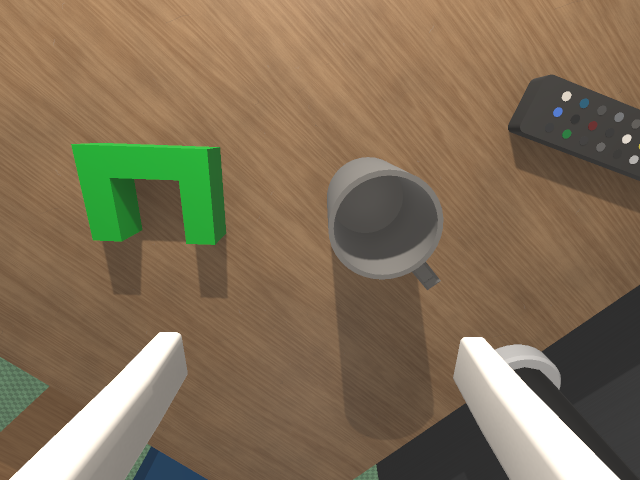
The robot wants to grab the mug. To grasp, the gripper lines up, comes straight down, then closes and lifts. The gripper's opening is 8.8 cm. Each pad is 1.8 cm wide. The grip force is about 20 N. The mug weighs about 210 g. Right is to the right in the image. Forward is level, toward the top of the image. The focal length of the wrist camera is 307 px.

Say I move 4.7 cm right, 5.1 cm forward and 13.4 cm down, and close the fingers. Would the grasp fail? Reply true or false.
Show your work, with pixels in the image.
Open fingertips: [326, 158] and [456, 159]
Their height above the table: 6.9 cm
Way in: clear.
The fingers overlap it by 2.6 cm from their tips.
They only catch its edge, so the first finger pushes it aside.
Answer: true
